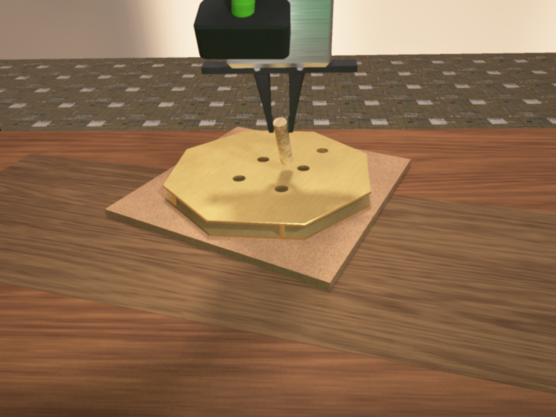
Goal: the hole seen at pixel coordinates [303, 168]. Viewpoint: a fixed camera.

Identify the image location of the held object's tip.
(286, 160)

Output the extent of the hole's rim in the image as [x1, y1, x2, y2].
[297, 165, 309, 171]

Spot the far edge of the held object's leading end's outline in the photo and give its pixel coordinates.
(286, 155)

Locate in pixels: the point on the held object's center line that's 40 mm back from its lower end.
(281, 128)

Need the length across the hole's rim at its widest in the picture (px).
13 px

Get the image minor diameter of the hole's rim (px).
6 px

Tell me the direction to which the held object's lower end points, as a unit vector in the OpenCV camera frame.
[0.14, 0.62, 0.77]

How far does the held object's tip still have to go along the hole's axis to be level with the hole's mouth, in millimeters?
11.0 mm

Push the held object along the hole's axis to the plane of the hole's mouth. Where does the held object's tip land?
(286, 170)

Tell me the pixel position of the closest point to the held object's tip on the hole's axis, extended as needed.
(303, 157)

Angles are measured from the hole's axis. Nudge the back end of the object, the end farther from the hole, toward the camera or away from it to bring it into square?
Away from it

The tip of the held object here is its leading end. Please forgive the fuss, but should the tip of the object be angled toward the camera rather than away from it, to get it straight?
Yes

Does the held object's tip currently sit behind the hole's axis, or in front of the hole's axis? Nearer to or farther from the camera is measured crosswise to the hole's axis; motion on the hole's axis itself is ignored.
In front

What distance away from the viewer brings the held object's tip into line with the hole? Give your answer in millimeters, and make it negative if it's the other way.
5.0

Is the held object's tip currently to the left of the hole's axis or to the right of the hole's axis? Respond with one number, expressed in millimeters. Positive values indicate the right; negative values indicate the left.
-16.1

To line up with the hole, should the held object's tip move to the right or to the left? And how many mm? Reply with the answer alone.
Right, 16.1 mm

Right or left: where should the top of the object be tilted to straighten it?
right

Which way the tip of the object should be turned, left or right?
It should be turned to the left.
